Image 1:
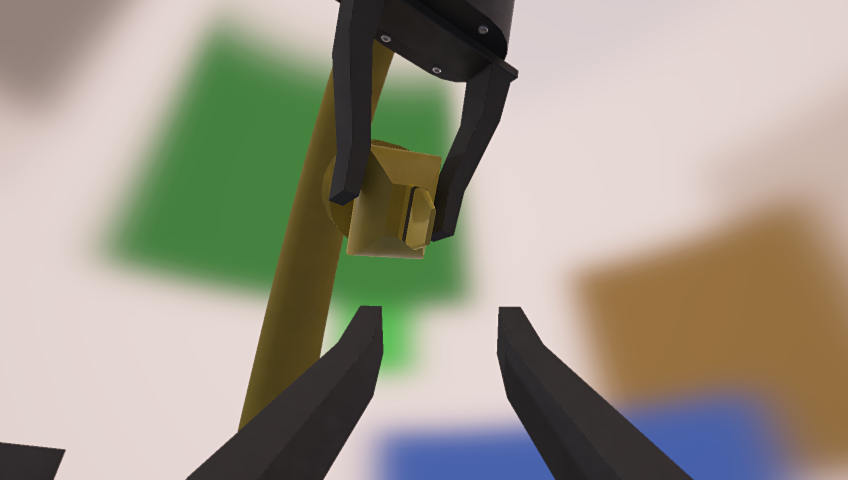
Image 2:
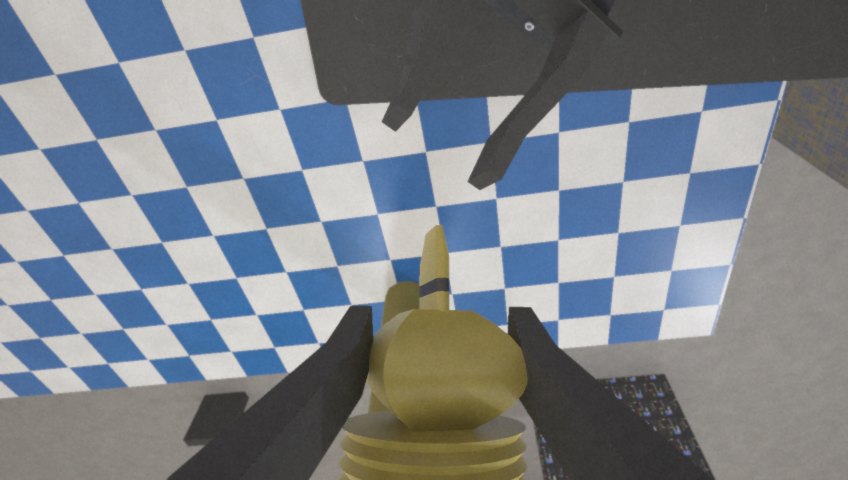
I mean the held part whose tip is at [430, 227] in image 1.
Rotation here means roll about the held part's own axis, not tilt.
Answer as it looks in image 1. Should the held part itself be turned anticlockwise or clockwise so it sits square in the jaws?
Clockwise

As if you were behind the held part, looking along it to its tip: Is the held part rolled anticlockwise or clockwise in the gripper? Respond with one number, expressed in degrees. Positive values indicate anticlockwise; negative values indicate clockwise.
-15

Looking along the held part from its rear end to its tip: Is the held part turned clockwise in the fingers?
Yes
